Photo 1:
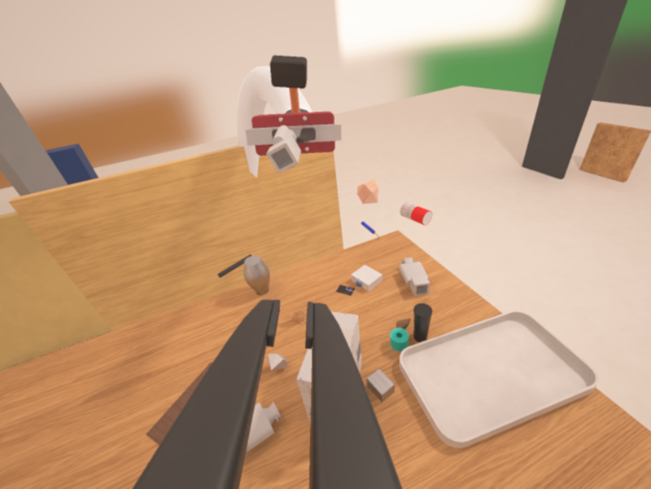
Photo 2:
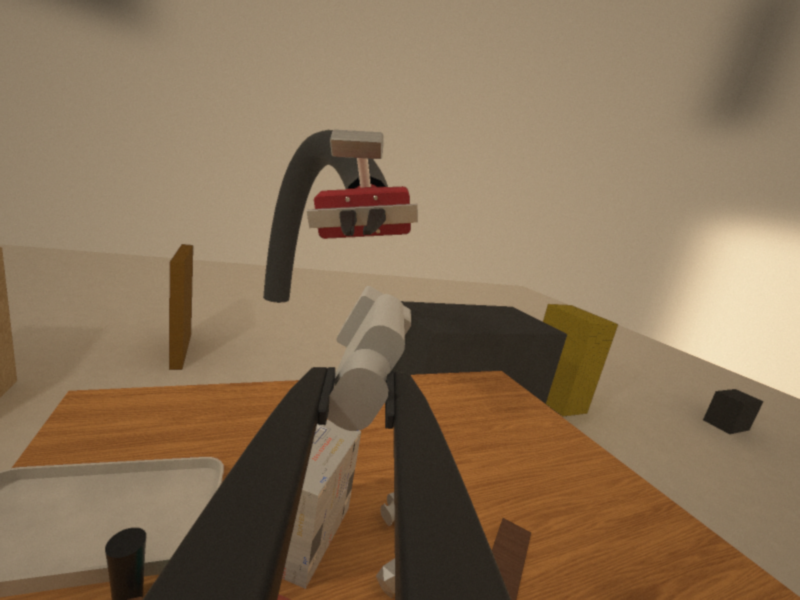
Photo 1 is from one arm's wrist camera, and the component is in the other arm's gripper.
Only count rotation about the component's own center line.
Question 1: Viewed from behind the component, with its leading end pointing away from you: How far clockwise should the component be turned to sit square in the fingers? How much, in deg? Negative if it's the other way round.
-26
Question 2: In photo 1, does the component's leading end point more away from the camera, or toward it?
toward
